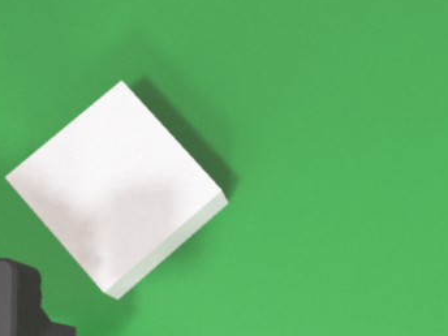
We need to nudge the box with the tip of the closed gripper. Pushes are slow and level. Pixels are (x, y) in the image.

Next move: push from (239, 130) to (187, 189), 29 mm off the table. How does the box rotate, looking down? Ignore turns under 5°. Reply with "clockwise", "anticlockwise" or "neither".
clockwise
